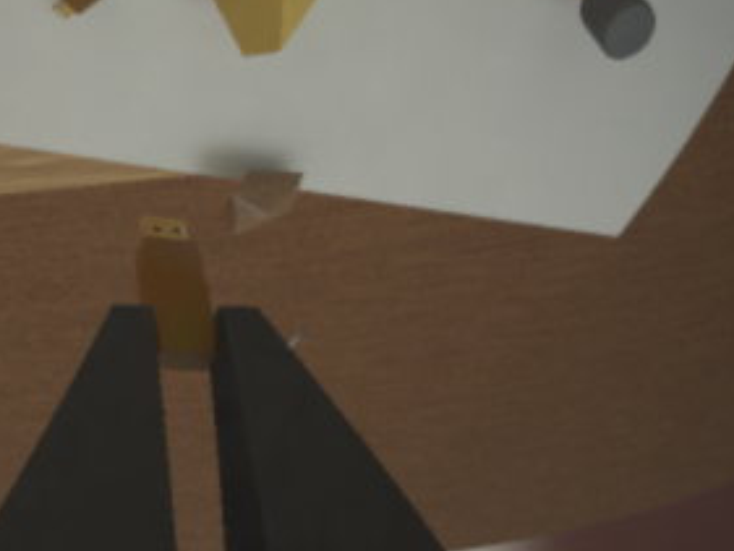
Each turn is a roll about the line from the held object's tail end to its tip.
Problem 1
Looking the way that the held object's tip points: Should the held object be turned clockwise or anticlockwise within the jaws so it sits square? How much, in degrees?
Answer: 7° anticlockwise
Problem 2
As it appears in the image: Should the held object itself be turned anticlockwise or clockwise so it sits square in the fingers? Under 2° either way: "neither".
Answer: Anticlockwise
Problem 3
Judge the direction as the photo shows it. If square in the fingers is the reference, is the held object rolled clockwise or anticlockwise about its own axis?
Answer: Clockwise
